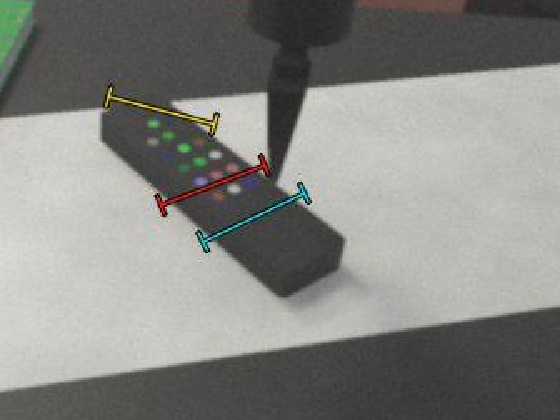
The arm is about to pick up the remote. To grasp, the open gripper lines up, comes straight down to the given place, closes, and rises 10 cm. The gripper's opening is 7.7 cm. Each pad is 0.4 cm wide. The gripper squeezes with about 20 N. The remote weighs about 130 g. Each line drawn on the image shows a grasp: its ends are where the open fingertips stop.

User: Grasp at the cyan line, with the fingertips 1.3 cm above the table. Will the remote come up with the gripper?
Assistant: Yes.
